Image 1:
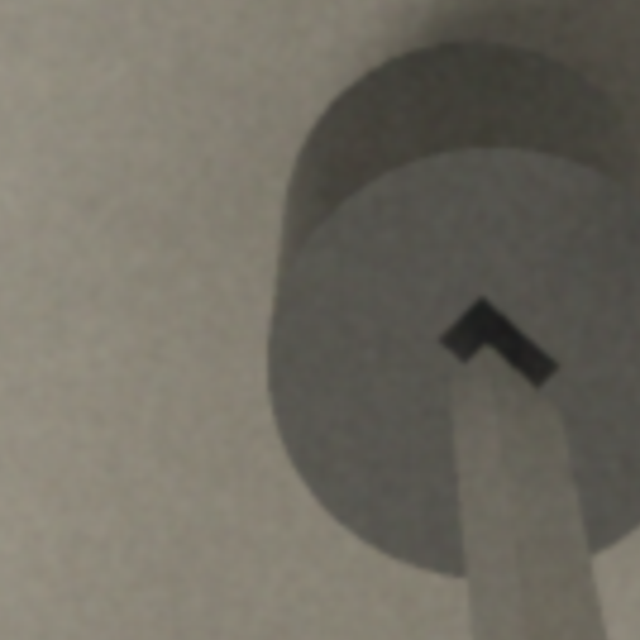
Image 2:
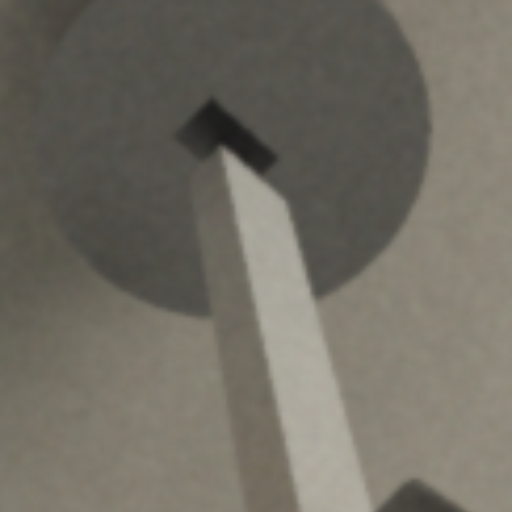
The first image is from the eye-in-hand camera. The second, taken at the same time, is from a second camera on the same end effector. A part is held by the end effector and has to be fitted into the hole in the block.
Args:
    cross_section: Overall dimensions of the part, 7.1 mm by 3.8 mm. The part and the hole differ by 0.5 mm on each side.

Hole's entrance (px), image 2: (226, 147)
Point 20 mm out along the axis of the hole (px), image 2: (245, 234)
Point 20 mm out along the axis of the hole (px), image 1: (513, 447)
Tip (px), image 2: (236, 190)
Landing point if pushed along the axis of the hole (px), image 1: (497, 351)
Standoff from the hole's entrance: 10 mm
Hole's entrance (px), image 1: (499, 353)
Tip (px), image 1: (504, 395)
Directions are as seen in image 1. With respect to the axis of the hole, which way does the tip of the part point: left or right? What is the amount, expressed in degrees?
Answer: 0°
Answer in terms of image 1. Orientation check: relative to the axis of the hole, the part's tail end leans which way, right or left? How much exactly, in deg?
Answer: 0°
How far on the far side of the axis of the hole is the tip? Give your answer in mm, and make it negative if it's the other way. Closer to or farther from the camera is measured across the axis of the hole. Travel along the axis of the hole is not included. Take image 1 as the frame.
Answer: 0
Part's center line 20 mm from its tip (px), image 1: (519, 498)
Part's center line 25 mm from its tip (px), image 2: (265, 315)
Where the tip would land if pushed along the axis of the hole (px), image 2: (227, 149)
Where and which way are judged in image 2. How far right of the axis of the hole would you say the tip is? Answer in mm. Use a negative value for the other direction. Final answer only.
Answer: 0
